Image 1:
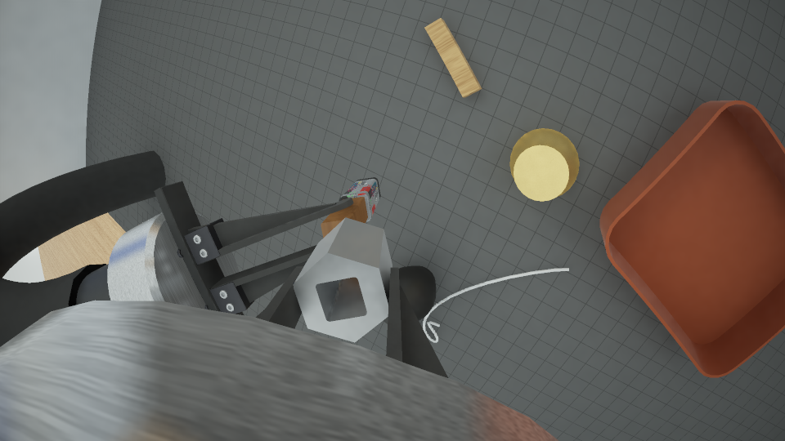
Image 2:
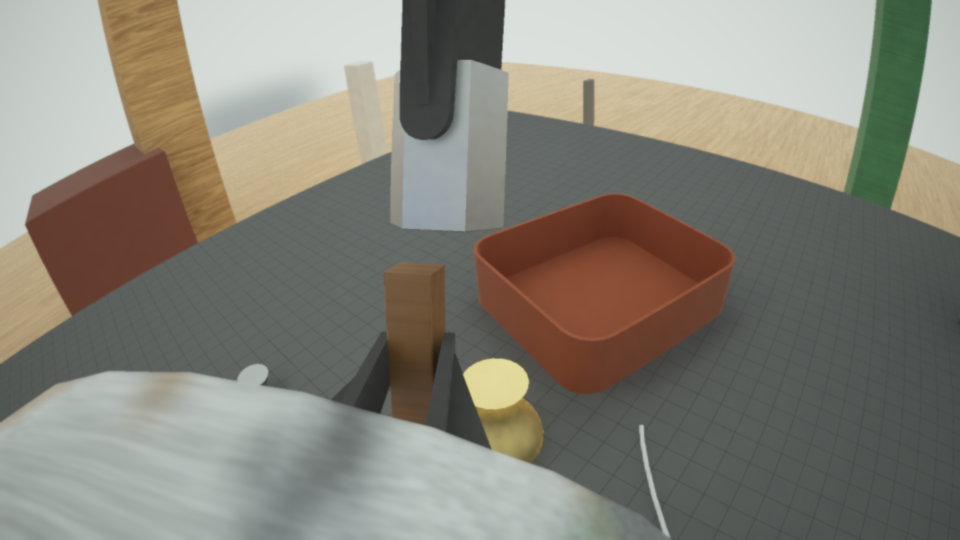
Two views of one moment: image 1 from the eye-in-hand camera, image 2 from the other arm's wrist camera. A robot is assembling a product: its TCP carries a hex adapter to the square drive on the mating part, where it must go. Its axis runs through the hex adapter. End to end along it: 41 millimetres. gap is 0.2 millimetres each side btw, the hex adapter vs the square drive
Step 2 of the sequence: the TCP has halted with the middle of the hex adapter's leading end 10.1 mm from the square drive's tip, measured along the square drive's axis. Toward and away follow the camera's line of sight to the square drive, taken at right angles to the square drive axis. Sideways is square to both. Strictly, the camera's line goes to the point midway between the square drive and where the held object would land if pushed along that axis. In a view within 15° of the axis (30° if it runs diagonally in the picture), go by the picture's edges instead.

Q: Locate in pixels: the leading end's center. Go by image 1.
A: [355, 253]

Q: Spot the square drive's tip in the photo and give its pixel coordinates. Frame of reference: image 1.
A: [337, 235]

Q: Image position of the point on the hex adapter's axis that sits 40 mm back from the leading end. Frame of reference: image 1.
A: [341, 298]

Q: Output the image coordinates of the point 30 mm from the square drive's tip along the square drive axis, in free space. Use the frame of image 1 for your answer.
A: [322, 259]

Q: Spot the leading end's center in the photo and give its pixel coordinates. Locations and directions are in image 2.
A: [445, 225]

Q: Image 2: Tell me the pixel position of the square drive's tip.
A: [415, 268]

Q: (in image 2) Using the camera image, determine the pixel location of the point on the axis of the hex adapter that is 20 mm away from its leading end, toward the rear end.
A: [447, 150]

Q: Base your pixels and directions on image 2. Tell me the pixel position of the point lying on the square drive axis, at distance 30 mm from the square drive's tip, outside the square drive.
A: [413, 150]

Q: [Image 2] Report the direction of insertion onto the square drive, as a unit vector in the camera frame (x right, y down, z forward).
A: [-0.01, 0.98, 0.22]

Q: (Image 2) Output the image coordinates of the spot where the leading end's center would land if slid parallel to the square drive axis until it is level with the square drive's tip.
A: [445, 263]

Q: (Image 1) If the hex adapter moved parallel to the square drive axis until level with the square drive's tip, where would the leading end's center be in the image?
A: [358, 246]

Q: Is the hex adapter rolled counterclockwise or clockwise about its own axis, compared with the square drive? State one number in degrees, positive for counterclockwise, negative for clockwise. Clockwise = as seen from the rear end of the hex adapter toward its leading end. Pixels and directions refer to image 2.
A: 4

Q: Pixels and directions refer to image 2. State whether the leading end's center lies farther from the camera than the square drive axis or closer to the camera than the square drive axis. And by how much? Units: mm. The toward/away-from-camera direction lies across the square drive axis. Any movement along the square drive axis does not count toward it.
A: farther, 5.9 mm

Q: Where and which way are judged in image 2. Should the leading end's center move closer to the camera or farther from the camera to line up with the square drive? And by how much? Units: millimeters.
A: closer, 5.9 mm

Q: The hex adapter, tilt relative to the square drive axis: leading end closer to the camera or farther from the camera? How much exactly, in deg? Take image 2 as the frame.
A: closer, 1°
